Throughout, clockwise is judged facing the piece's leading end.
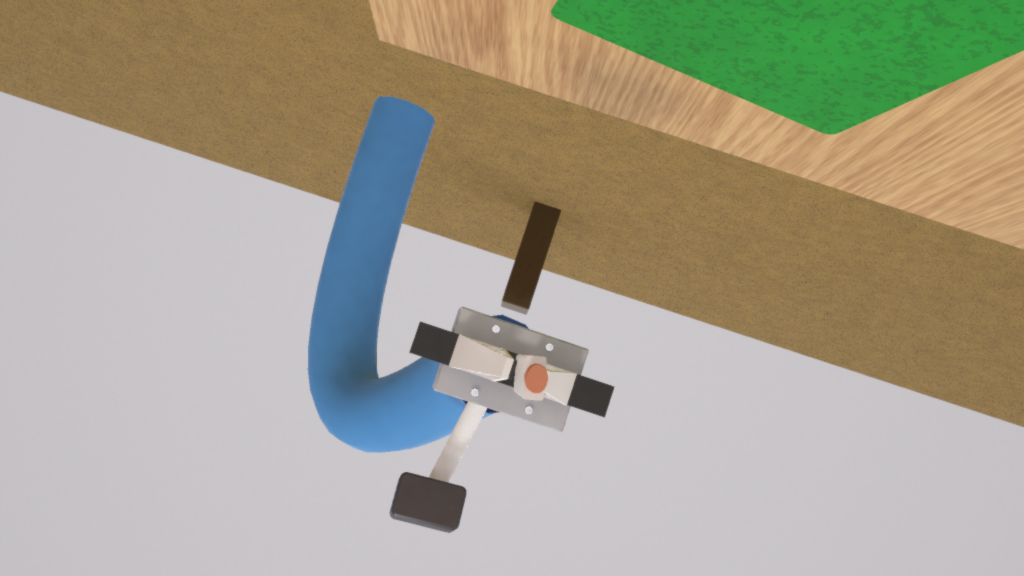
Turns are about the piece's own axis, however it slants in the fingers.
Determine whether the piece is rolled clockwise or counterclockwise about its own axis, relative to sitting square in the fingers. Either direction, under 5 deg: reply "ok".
counterclockwise
